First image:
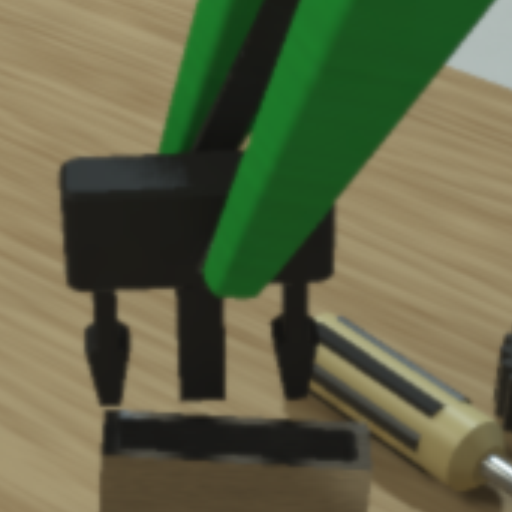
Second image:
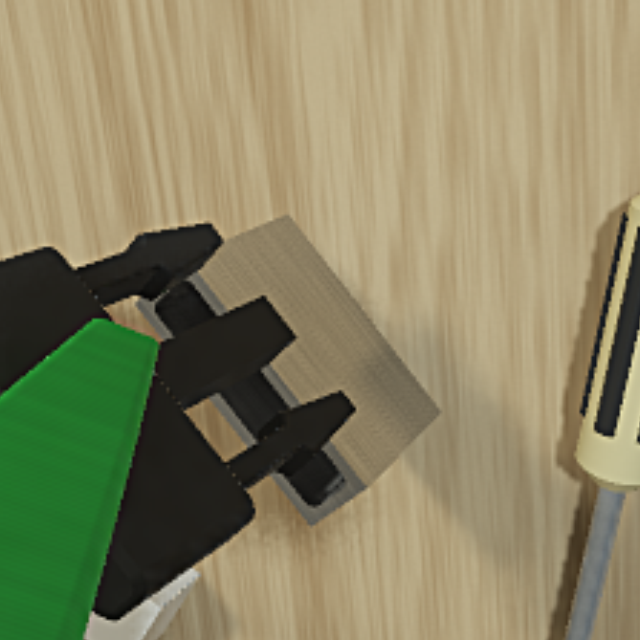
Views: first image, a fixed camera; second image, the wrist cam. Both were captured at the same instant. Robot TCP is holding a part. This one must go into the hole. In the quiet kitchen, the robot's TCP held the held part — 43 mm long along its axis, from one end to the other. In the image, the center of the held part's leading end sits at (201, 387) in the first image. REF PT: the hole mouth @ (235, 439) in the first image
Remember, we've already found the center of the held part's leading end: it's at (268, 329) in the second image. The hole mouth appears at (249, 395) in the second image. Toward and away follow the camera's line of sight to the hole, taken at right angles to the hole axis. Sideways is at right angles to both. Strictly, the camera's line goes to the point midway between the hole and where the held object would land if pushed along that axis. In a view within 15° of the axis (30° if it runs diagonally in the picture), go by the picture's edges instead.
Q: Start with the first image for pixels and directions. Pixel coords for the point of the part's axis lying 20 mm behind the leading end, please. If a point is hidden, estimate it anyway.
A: (199, 291)

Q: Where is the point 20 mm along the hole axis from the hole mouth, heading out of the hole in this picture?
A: (243, 330)

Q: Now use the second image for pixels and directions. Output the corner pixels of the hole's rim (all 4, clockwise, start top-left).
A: (150, 307), (185, 275), (350, 484), (311, 510)

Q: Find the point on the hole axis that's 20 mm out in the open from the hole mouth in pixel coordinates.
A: (168, 451)

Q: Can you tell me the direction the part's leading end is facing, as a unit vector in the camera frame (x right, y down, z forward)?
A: [0.44, -0.32, 0.84]

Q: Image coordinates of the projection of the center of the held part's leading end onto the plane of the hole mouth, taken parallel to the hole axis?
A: (275, 325)

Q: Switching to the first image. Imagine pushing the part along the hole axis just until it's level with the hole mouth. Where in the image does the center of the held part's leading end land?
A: (201, 397)

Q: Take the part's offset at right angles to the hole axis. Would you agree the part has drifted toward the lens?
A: No

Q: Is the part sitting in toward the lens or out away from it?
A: out

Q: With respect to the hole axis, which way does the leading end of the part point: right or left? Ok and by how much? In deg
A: 4° right

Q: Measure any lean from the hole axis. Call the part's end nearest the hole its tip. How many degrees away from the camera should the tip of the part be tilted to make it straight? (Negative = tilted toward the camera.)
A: -8°

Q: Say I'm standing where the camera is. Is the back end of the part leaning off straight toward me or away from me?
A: Toward

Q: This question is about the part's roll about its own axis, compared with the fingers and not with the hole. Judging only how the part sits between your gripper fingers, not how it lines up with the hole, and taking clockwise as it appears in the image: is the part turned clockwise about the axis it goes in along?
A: Yes

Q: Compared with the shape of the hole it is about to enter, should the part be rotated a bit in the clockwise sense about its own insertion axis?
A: Yes

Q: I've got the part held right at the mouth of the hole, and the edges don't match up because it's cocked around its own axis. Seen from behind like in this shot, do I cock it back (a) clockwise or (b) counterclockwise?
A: a

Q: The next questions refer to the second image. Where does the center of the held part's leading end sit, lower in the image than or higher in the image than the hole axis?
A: higher

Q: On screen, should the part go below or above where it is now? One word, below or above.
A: below
